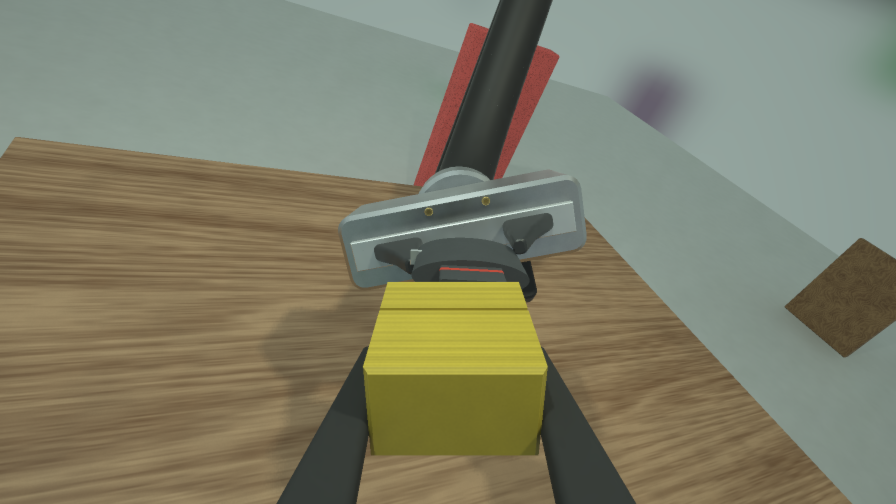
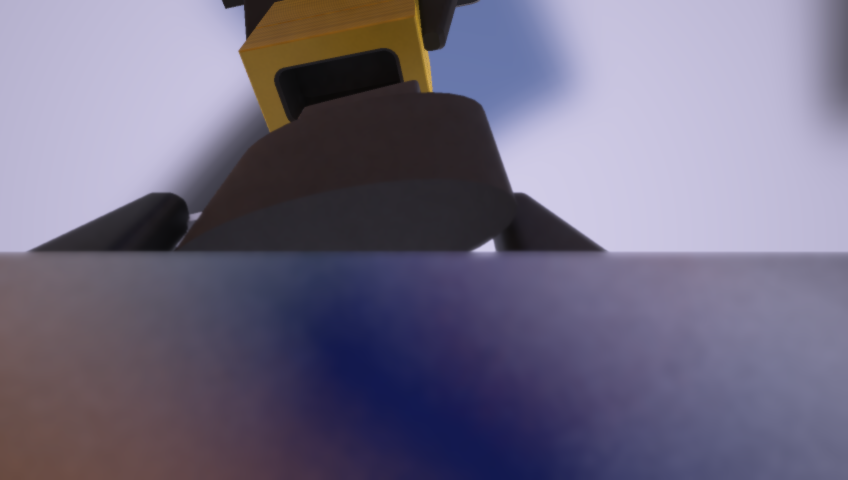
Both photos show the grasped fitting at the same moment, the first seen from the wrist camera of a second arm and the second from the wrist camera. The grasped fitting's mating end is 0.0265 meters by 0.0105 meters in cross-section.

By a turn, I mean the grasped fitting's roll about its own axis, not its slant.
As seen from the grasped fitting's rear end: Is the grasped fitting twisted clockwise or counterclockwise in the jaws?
Counterclockwise

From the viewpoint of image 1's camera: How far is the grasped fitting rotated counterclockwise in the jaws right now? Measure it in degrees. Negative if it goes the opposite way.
-14

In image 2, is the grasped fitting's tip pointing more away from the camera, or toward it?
Away
